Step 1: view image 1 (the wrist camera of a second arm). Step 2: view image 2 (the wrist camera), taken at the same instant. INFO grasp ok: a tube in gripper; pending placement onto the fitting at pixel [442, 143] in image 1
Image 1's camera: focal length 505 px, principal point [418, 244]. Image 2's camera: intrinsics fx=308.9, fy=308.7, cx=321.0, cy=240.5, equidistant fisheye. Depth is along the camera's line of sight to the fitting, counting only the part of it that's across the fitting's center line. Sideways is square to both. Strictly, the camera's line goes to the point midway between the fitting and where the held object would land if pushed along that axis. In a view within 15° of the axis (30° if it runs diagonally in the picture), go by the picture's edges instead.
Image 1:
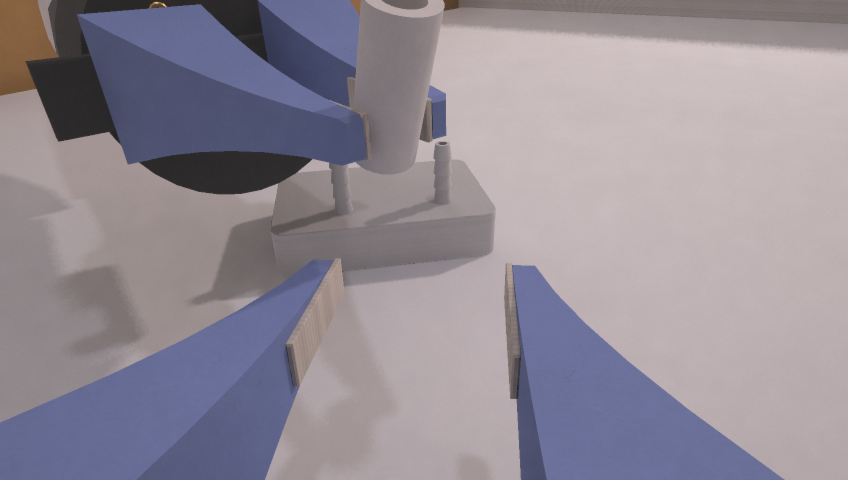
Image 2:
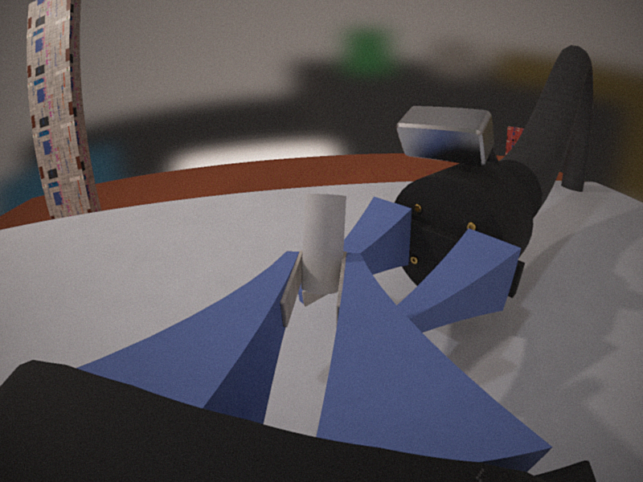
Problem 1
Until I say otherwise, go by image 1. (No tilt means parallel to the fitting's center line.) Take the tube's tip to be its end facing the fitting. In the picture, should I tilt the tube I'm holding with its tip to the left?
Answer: No
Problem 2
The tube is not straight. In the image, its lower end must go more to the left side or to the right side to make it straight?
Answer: right
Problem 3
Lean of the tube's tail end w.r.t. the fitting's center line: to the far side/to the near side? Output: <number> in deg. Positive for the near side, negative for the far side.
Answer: 17.1
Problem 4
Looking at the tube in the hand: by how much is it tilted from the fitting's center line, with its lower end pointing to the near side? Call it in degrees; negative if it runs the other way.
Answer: -17.1
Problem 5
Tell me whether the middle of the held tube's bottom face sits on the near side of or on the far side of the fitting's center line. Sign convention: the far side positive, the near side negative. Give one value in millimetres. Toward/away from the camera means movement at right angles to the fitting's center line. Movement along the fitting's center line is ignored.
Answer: -92.9
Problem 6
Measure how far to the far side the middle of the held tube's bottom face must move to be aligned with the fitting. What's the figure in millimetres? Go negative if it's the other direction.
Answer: 92.9
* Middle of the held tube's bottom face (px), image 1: [383, 154]
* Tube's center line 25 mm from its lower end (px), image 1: [399, 30]
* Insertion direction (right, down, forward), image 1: [0.03, 0.86, 0.51]
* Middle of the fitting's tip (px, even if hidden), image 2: [88, 451]
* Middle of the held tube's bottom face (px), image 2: [321, 289]
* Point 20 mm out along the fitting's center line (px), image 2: [55, 416]
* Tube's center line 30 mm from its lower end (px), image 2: [325, 195]
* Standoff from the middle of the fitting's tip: 30.5 mm
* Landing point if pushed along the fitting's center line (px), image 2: [323, 354]
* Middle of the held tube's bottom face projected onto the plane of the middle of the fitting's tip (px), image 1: [391, 281]
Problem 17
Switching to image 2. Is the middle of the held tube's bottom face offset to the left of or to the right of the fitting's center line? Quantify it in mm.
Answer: Right, 94.2 mm
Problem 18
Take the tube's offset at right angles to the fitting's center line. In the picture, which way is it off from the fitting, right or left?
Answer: right
